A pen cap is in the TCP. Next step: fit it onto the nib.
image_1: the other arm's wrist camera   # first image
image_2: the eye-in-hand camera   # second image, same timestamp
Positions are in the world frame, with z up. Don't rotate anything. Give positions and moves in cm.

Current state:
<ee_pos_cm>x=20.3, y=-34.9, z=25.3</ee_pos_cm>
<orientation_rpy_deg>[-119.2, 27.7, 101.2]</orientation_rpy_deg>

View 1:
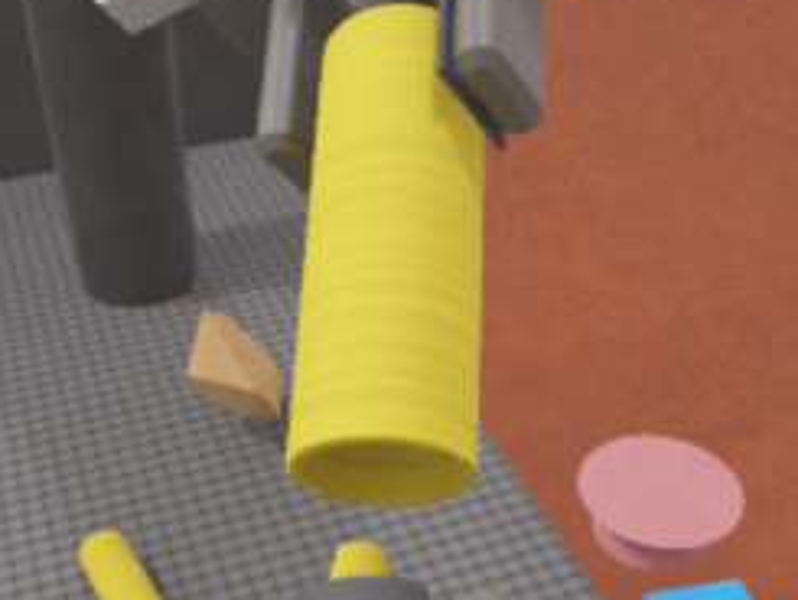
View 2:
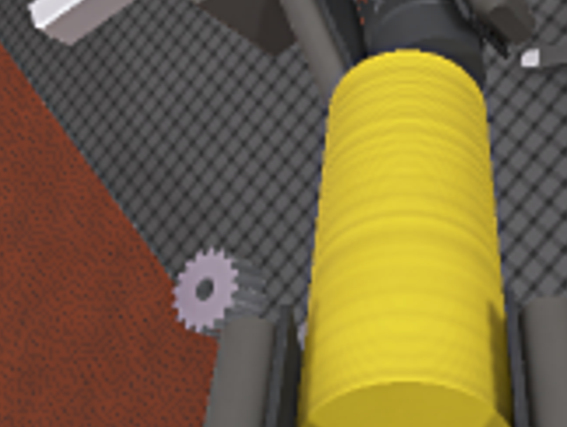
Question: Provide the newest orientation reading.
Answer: [-119.2, 27.7, 101.2]
